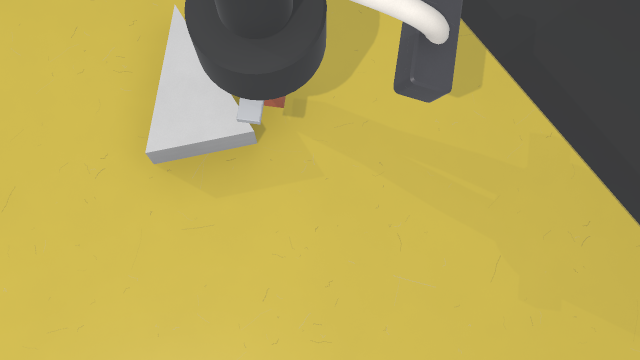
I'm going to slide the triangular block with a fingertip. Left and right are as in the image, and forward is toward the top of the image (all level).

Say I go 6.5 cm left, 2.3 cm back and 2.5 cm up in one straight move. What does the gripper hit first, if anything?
The triangular block
